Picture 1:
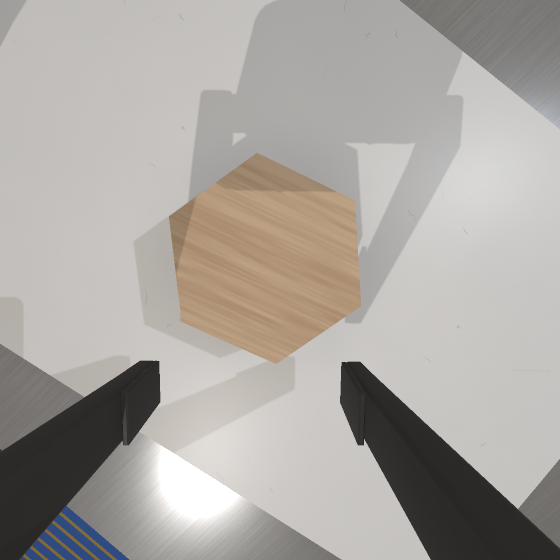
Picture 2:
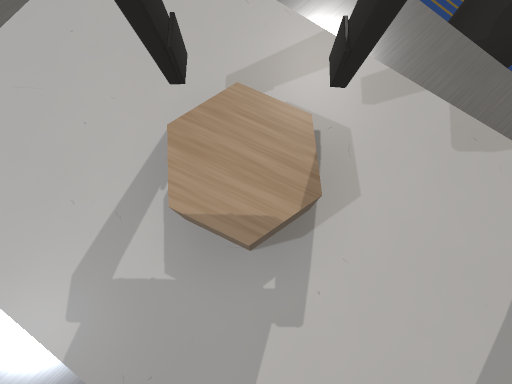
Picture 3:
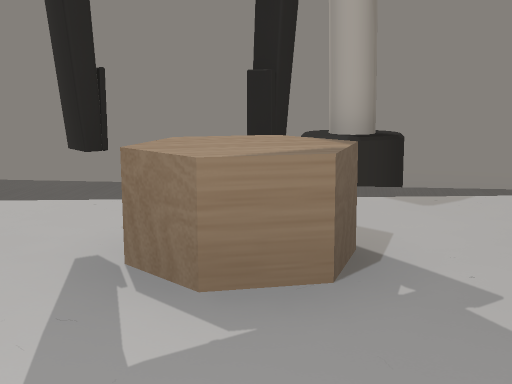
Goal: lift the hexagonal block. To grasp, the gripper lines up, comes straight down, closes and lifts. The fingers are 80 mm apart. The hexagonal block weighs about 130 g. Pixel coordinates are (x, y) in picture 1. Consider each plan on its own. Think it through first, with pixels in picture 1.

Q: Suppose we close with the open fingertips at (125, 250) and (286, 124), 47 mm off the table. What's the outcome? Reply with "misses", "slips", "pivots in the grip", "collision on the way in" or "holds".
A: Way in: clear.
Between the pads: nothing. They close 5 mm short of it.
Answer: misses

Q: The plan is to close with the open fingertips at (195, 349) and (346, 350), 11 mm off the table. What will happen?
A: Way in: clear.
The fingers overlap it by 31 mm from their tips.
They meet a corner or a slope.
That's too steep for friction to hold.
Answer: It slips out as the fingers close.
